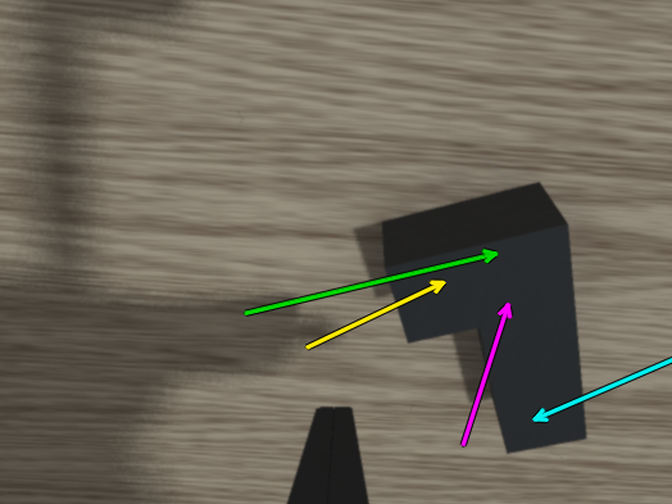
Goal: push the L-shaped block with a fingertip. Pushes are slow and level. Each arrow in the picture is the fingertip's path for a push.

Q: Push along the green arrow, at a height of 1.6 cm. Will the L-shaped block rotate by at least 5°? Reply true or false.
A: true
